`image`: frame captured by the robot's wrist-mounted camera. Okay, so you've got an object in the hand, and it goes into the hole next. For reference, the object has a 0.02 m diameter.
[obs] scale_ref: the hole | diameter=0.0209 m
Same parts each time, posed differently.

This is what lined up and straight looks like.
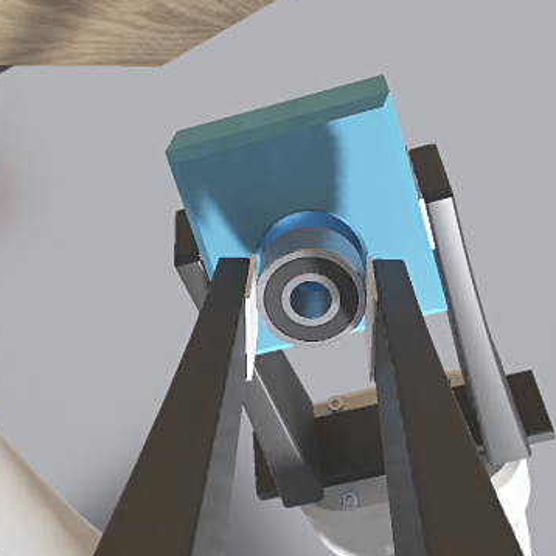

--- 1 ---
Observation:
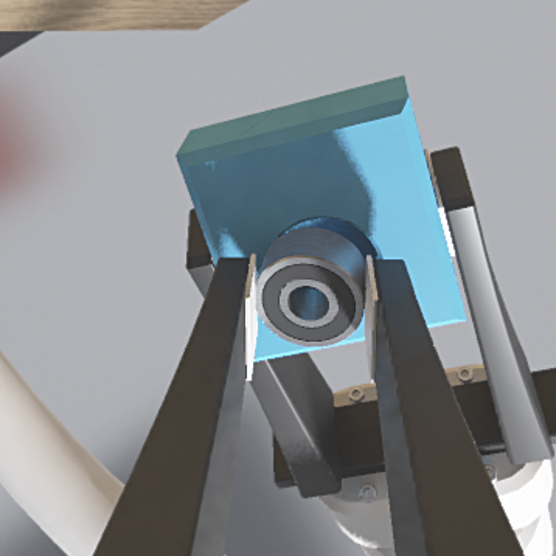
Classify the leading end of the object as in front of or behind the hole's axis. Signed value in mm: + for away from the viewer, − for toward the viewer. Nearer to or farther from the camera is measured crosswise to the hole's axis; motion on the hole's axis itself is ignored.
+0.2
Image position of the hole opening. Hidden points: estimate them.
[325, 269]
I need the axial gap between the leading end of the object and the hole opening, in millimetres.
1.3 mm

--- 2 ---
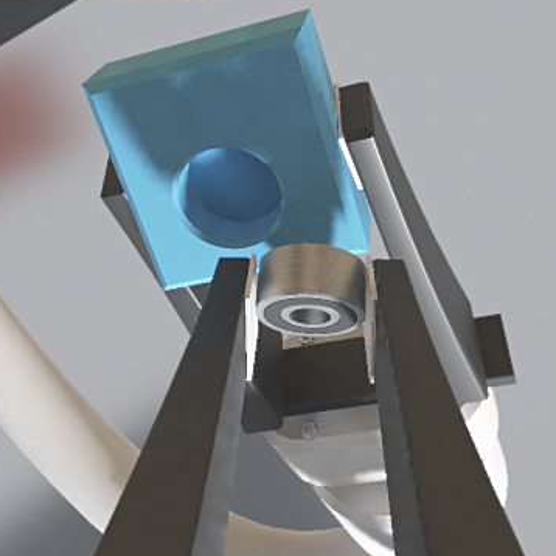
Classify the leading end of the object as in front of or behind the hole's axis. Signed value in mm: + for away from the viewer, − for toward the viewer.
+4.7
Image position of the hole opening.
[228, 198]
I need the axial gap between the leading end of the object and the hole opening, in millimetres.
8.0 mm

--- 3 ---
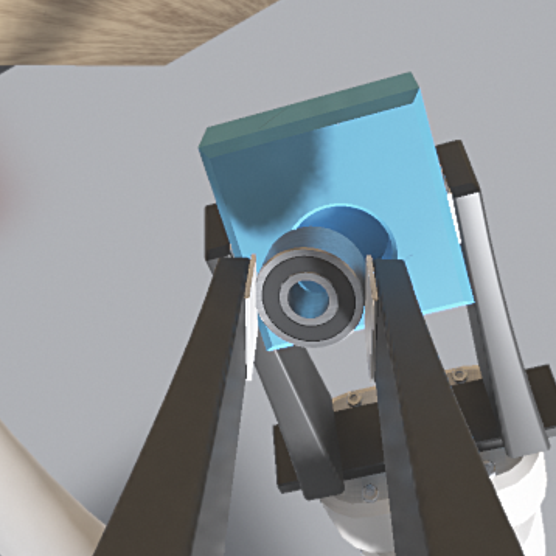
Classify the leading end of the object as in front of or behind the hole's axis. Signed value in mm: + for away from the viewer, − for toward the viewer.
-0.3
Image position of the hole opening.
[340, 255]
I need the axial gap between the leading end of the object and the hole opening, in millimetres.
8.4 mm
